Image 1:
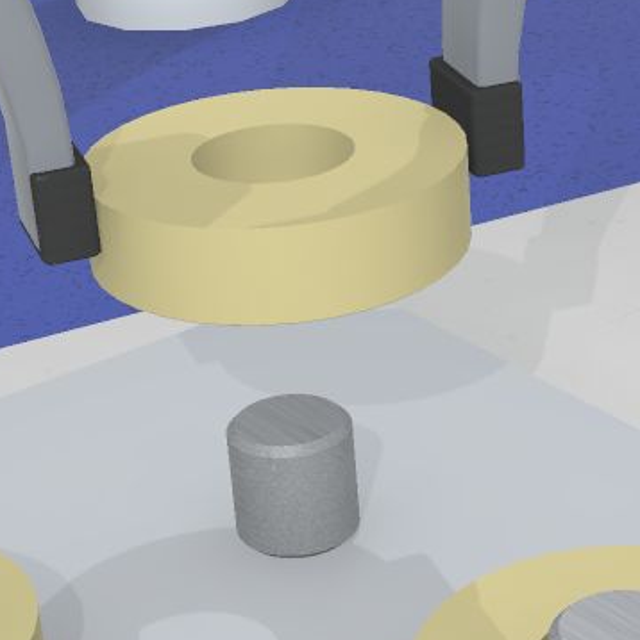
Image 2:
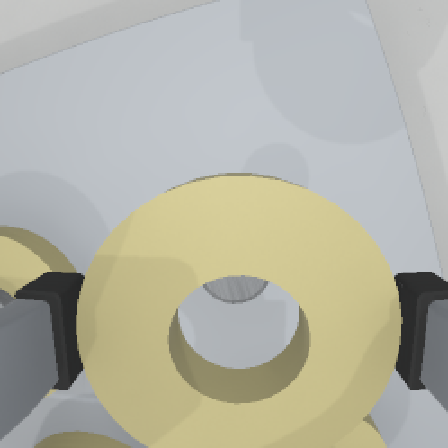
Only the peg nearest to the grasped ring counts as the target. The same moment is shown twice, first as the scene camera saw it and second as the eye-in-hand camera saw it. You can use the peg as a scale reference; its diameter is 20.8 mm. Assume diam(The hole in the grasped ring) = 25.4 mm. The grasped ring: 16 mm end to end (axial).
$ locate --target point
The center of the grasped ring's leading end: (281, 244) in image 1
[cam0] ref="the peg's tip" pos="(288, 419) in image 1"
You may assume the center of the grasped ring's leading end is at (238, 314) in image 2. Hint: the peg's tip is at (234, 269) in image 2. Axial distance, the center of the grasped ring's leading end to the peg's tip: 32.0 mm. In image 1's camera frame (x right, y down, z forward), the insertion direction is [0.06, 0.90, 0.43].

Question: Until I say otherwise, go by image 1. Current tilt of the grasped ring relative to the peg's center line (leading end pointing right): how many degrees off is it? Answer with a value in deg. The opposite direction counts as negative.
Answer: 0
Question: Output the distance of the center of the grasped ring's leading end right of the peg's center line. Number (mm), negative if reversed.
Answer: 1.5
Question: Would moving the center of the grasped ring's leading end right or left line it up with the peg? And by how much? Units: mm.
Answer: 1.5 mm left
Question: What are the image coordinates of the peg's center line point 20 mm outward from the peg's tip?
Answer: (278, 310)
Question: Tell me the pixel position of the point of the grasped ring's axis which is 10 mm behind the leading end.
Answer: (276, 185)
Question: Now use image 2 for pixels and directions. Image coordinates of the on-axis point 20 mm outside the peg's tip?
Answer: (234, 290)
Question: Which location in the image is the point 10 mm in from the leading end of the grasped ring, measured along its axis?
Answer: (239, 332)
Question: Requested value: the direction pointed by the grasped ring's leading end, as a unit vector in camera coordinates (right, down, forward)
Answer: [-0.01, 0.01, 1.00]
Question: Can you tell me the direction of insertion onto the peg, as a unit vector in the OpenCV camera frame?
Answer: [0.00, 0.00, 1.00]
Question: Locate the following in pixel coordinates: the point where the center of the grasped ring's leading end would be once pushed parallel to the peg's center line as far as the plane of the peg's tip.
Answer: (238, 276)
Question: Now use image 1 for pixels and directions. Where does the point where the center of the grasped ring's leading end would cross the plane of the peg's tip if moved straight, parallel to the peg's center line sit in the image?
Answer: (297, 423)
